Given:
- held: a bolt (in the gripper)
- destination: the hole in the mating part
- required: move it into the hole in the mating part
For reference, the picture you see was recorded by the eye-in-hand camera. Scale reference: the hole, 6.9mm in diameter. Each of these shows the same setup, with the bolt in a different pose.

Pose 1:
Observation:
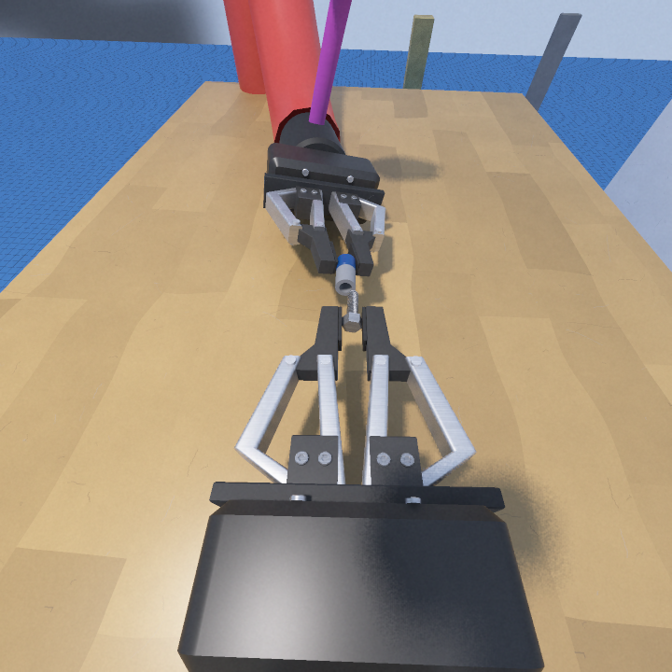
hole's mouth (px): (345, 287)
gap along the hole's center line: 3 mm

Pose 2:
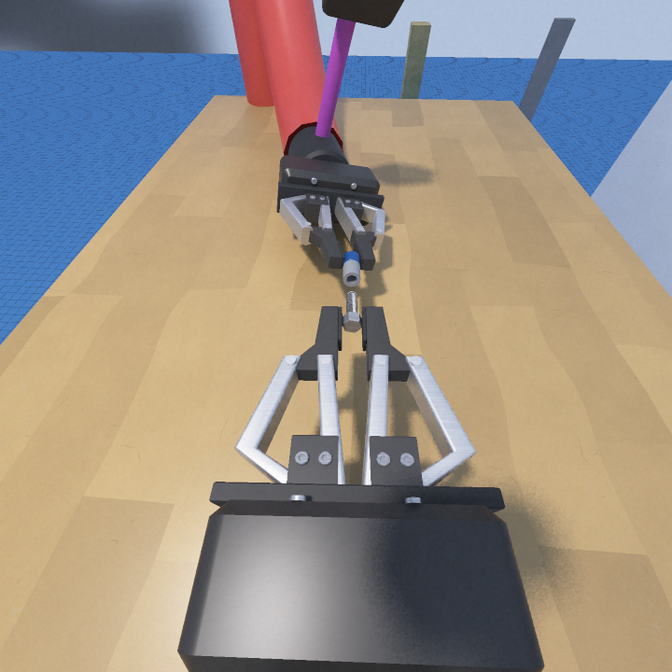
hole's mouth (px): (351, 279)
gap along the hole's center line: 30 mm

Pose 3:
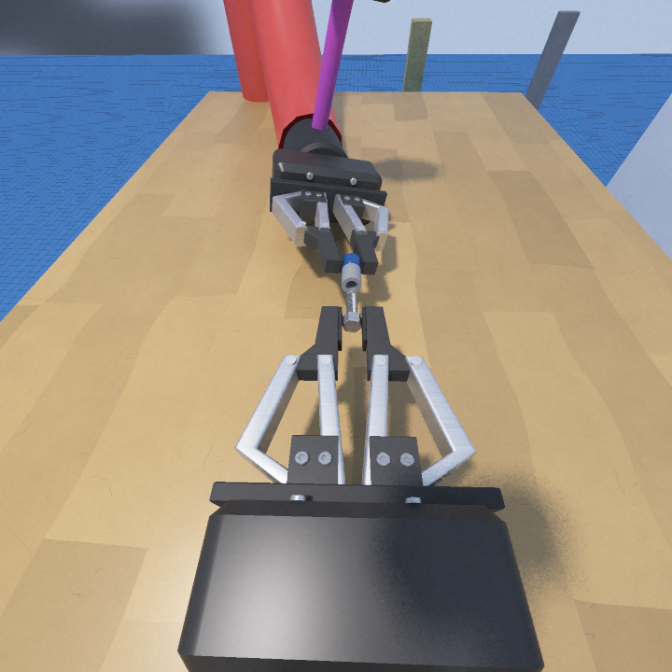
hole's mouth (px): (351, 285)
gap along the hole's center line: 8 mm

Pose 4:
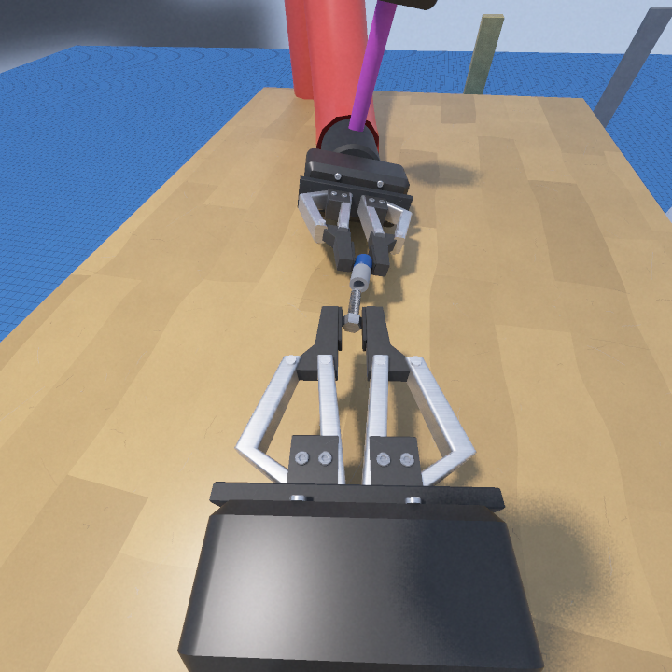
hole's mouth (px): (358, 285)
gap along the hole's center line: 15 mm

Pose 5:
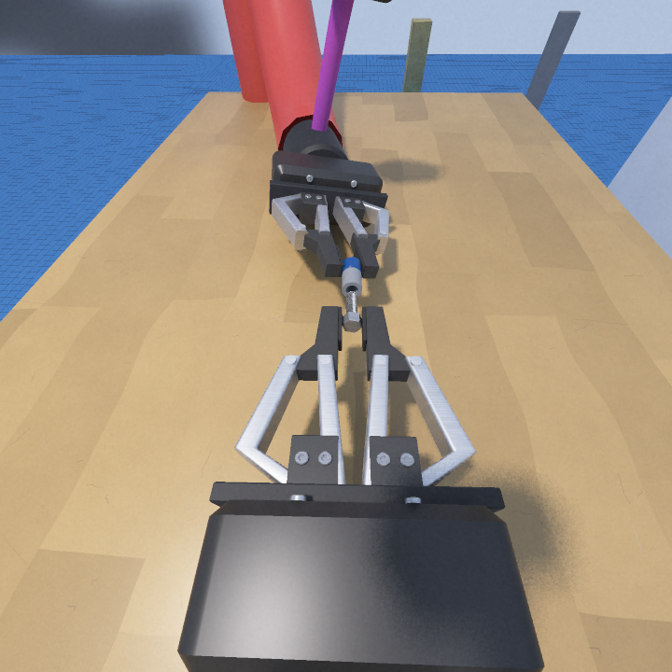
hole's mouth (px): (352, 290)
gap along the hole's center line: 5 mm

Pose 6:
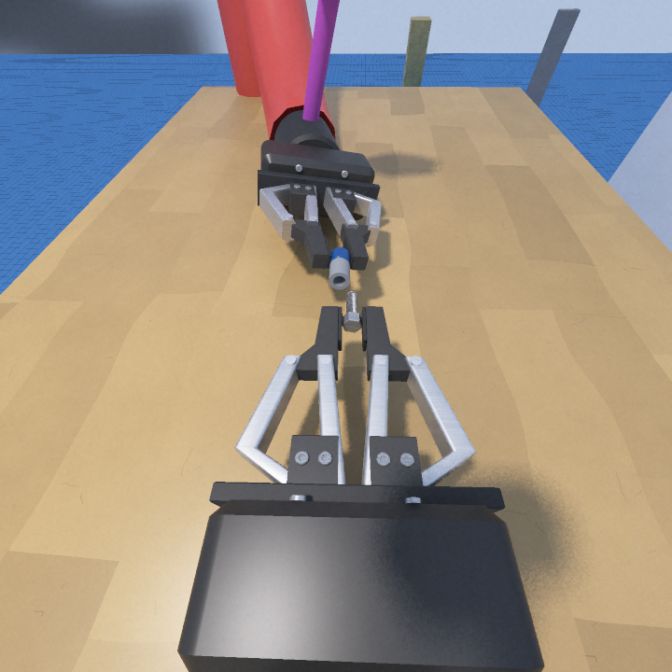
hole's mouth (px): (339, 281)
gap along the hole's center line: 3 mm

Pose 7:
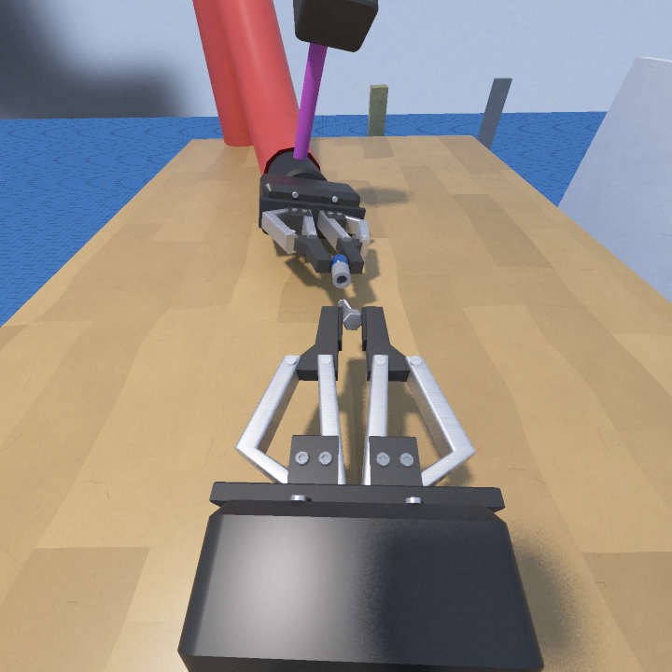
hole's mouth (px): (342, 280)
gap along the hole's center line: 24 mm

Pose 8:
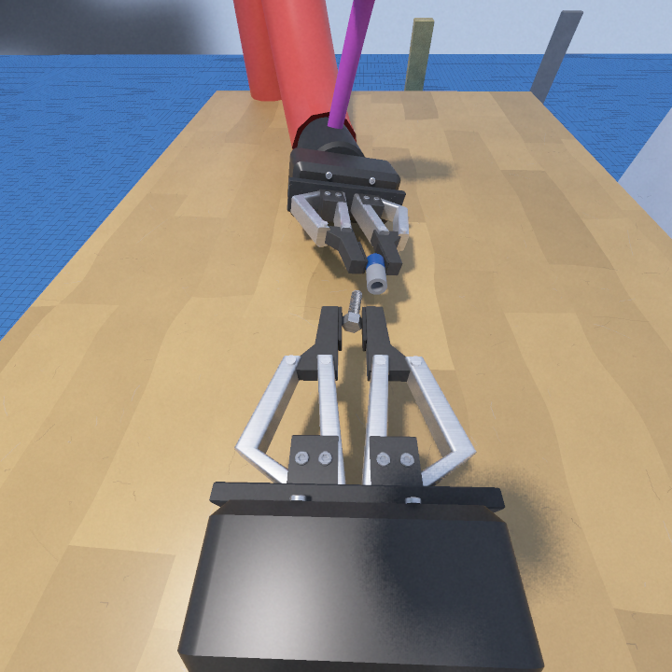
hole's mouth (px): (377, 286)
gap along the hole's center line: 6 mm
